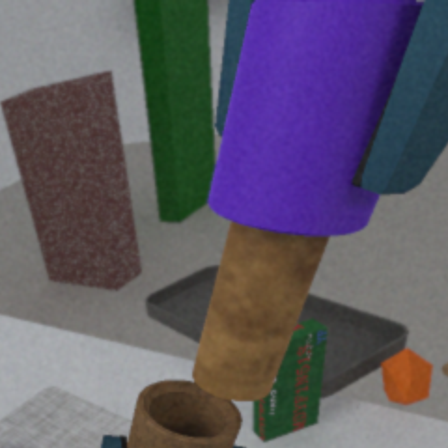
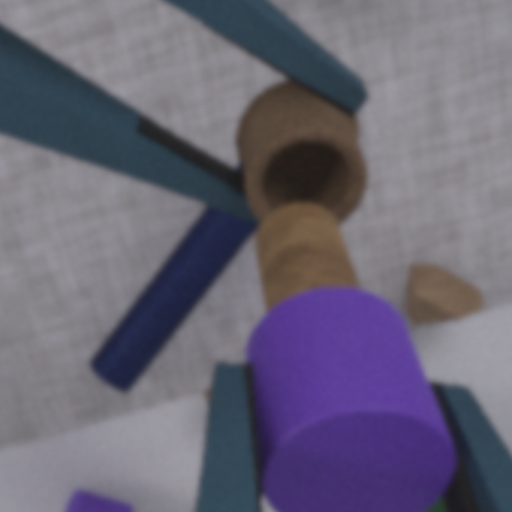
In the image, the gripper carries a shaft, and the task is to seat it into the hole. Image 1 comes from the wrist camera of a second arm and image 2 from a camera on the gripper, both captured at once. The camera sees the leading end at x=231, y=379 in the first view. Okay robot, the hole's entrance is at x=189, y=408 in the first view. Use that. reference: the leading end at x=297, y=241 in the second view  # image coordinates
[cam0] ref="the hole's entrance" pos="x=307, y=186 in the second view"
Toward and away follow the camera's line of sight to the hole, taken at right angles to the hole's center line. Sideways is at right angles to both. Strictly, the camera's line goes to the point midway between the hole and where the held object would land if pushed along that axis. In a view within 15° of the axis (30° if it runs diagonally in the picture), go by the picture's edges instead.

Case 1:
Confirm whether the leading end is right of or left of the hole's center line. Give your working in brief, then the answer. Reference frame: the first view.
Leading end at x=231, y=379, hole at x=189, y=408
Gap along the axis ≈ 7.2 mm
Pushed straight in, it lands at x=222, y=403
Its miss has a component of 29.7 px right
Scale that way ≈ 4.15 px/mm
Offset = 29.7 / 4.15 = 7.2 mm
Answer: right

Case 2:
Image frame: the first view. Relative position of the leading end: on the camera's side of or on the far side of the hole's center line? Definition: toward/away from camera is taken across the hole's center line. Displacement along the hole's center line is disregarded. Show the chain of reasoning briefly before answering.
The first view: leading end at x=231, y=379, hole at x=189, y=408
The second view: leading end at x=297, y=241, hole at x=307, y=186
Let g be the gap along the axis, d the offset away from the first view's camera, and s the offset to the right in the first view
s ≈ 7.2 mm
In the first view it looks 9.3 mm out along the axis: 0.83 g + 0.56 d - 0.02 s = 9.3
In the second view it looks 10.9 mm out along the axis: 0.5 g + 0.81 d + 0.32 s = 10.9
Solving: g = 7.2 mm, d = 6.2 mm
Answer: far side

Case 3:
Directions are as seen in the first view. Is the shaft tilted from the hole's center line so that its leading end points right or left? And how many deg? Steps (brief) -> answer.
Leading end at x=231, y=379
50 mm back along its center line: x=307, y=139
If it were straight, that would be at x=318, y=140
The difference has a component of 11.1 px left
At about 6.02 px/mm, that's 11.1 / 6.02 = 1.8 mm
Its back end leans asin(1.8 / 50) = 2° that way, so its leading end points right
Answer: right, 2°

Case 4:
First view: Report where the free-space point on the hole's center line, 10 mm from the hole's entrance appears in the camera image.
x=200, y=373

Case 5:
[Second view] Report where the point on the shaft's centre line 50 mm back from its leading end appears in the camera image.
x=337, y=397

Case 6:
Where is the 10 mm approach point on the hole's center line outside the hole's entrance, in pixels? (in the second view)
x=312, y=210

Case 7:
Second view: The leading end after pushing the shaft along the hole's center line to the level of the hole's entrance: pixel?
x=294, y=223
